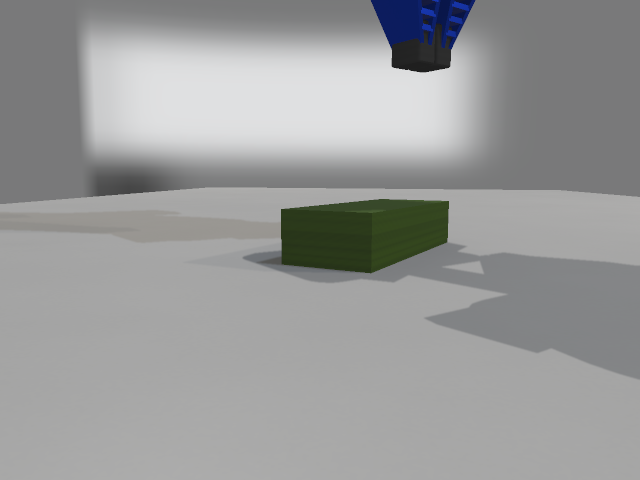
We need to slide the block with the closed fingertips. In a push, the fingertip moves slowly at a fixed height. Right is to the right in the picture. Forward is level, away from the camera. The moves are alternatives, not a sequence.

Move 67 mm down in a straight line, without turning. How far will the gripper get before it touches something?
About 49 mm

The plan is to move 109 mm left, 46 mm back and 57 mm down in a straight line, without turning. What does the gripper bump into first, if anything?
Nothing

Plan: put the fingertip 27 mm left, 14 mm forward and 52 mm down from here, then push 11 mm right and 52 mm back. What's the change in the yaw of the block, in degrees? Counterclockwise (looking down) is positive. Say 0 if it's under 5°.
-24

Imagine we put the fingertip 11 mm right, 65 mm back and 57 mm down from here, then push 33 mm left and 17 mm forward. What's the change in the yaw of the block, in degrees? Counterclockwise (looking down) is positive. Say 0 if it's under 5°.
-27

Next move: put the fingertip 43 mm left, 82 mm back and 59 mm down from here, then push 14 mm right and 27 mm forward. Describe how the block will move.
It slides along with almost no turn.

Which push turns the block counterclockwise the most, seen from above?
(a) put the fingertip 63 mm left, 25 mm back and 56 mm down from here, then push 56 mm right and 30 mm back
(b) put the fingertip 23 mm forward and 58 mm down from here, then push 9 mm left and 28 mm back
(a)

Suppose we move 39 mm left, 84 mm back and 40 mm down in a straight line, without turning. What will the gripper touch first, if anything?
Nothing

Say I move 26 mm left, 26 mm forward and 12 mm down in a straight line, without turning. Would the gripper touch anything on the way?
No

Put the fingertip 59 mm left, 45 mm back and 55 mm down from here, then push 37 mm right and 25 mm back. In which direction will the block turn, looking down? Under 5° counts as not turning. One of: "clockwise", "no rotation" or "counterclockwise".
counterclockwise

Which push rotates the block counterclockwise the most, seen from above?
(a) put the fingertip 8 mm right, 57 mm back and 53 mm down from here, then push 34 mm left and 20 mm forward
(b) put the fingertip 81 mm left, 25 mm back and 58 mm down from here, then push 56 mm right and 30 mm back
(b)
